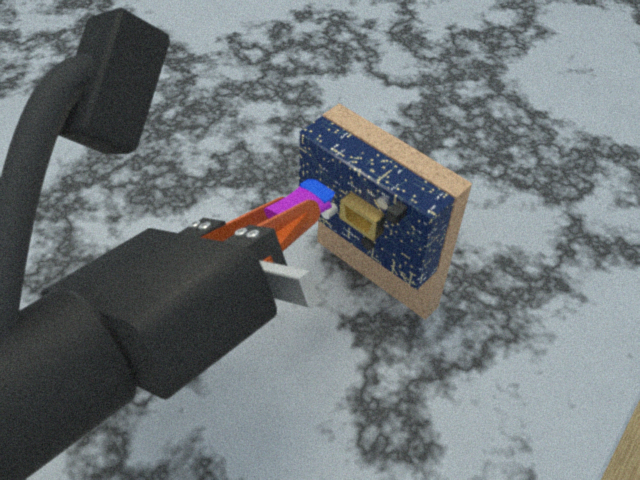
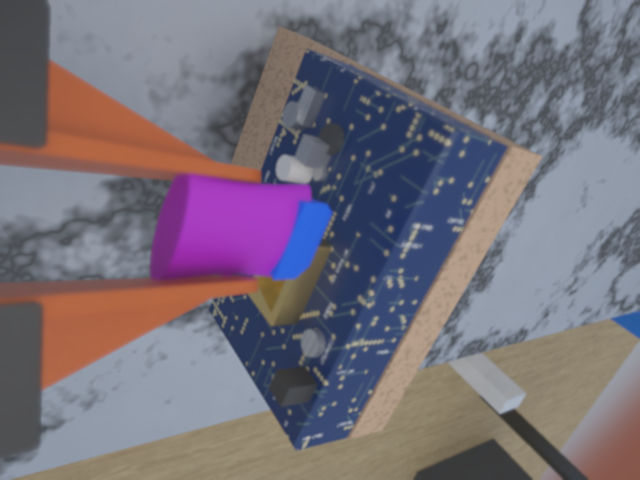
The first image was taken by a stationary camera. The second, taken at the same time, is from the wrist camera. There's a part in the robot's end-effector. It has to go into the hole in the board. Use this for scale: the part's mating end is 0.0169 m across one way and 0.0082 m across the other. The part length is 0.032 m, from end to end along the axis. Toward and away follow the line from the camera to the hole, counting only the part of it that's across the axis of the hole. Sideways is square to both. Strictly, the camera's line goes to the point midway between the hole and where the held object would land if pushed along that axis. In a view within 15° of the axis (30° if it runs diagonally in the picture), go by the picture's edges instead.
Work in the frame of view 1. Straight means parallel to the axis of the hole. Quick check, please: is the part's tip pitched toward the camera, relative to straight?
No

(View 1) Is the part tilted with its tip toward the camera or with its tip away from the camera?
It's tilted 5° with its tip away from the camera.

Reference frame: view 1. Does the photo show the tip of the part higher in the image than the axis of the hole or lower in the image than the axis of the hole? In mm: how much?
Higher, 21.6 mm

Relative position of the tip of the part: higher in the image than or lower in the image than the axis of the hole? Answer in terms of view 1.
Higher

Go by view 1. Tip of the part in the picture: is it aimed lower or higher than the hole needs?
lower

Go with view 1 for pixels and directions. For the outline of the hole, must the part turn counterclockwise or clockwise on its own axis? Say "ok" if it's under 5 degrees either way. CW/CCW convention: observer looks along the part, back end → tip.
ok
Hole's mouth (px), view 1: (357, 220)
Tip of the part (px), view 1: (324, 190)
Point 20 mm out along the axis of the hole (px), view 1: (330, 242)
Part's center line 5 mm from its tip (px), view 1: (317, 195)
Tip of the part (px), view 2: (311, 232)
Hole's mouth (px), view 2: (275, 270)
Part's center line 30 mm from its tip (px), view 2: (180, 228)
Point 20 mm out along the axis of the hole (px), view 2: (199, 268)
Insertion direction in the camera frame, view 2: [0.76, 0.06, 0.64]
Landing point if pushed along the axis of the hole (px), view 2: (331, 234)
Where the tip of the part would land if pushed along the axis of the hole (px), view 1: (332, 185)
